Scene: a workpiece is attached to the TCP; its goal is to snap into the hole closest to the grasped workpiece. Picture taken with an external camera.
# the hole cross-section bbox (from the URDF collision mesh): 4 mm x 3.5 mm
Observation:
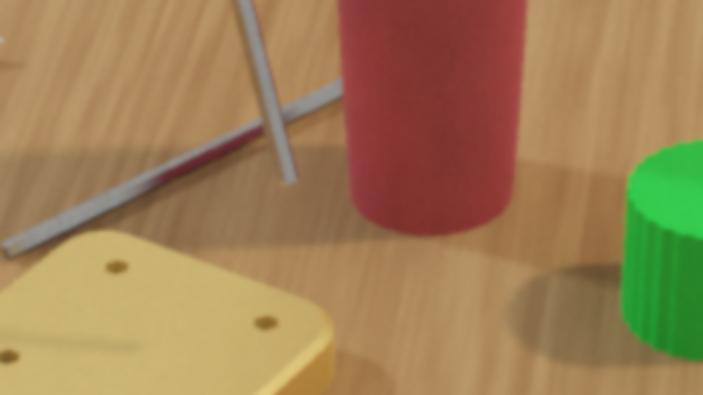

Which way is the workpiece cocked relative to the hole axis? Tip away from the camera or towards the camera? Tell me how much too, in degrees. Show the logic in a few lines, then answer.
If it were straight, the workpiece would be seen about 57° from end-on
It's seen about 70° from end-on
Its back end leans 70 - 57 = 13° away from the camera, so its tip points towards the camera
Answer: 13 degrees towards
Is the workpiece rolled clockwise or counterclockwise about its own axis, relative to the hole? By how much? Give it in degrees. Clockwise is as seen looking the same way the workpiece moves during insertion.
Hard to tell from this view: somewhere between 12 degrees clockwise and 32 degrees counterclockwise. A closer look or another angle would help.
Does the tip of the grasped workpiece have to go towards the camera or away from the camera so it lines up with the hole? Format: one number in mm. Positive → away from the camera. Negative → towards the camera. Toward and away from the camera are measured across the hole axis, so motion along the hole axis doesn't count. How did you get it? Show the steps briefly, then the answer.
Tip at x=288, y=181, hole at x=266, y=322
Gap along the axis ≈ 27.4 mm
Pushed straight in, it lands at x=293, y=340
Its miss has a component of 18.3 px towards the camera
Scale that way ≈ 4.03 px/mm
Offset = 18.3 / 4.03 = 4.5 mm
Answer: 4.5
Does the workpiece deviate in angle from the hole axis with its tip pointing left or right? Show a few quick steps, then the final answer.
Tip at x=288, y=181
20 mm back along its center line: x=254, y=48
If it were straight, that would be at x=284, y=57
The difference has a component of 30.2 px left
At about 7.34 px/mm, that's 30.2 / 7.34 = 4.1 mm
Its back end leans asin(4.1 / 20) = 12° that way, so its tip points right
Answer: Right
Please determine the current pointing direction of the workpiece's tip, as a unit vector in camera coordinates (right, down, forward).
[0.26, 0.86, 0.43]
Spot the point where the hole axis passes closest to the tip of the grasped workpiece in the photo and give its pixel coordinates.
x=260, y=164
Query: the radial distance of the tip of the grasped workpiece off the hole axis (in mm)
6.0
